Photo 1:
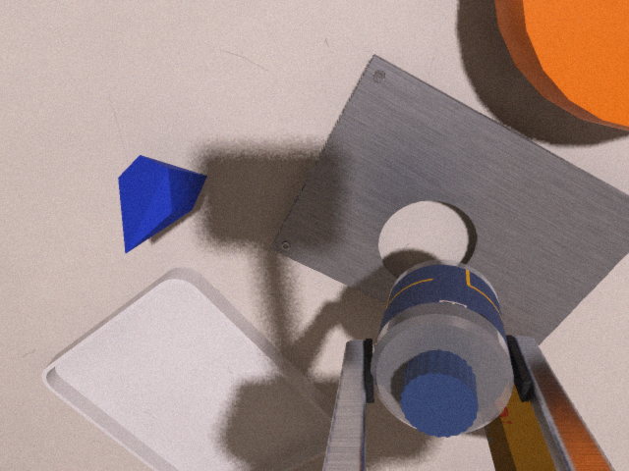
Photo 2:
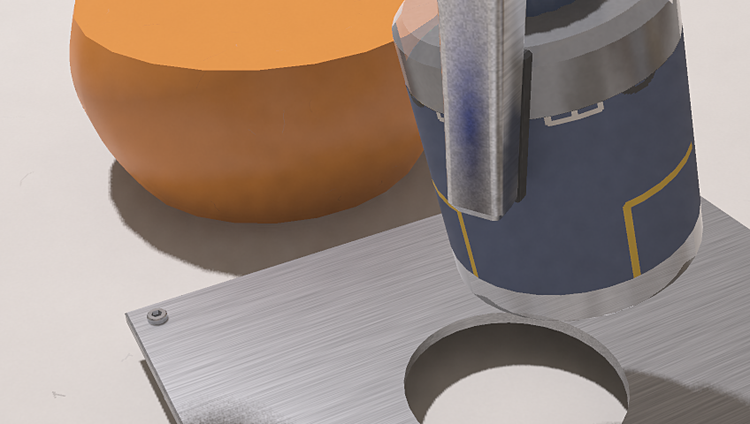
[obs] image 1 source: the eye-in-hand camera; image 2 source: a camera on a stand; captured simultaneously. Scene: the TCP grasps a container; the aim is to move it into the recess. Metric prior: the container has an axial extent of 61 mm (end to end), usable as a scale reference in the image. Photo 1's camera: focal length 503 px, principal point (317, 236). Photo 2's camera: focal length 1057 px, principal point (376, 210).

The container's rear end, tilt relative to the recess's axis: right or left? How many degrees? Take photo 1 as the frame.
left, 6 deg
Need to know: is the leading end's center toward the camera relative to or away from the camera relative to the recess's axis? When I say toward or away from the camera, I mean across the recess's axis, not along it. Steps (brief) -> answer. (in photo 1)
Photo 1: leading end at (442, 308), recess at (427, 245)
Photo 2: leading end at (577, 244), recess at (515, 382)
Let g be the gap along the axis, d the offset away from photo 1's camera, and s the offset to the right in photo 1
s ≈ 0.1 mm
In photo 1 it looks 24.6 mm out along the axis: 0.49 g + 0.87 d = 24.6
In photo 2 it looks 23.8 mm out along the axis: 0.74 g - 0.13 d + 0.66 s = 23.8
Solving: g = 33.7 mm, d = 9.3 mm
Answer: away
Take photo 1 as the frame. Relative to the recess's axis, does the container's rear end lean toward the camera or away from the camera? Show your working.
If it were straight, the container would be seen about 37° from end-on
It's seen about 26° from end-on
Its rear end leans 37 - 26 = 11° toward the camera, so its leading end points away from the camera
Answer: toward
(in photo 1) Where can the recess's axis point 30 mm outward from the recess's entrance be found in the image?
(436, 283)
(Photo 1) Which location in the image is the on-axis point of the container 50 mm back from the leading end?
(439, 383)
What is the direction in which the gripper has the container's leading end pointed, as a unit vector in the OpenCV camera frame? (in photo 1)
[0.24, -0.31, 0.92]
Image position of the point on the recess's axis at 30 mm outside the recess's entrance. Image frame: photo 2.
(522, 254)
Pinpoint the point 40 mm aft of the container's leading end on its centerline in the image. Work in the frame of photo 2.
(537, 38)
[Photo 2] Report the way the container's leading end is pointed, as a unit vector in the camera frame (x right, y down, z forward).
[0.25, 0.79, 0.56]
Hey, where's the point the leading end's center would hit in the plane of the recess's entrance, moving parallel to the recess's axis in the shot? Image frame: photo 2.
(563, 392)
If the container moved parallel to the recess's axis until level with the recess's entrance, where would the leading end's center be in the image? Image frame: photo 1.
(431, 262)
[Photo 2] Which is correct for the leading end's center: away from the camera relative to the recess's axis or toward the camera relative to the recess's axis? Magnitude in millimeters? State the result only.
toward, 1.3 mm
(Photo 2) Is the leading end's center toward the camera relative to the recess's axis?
yes
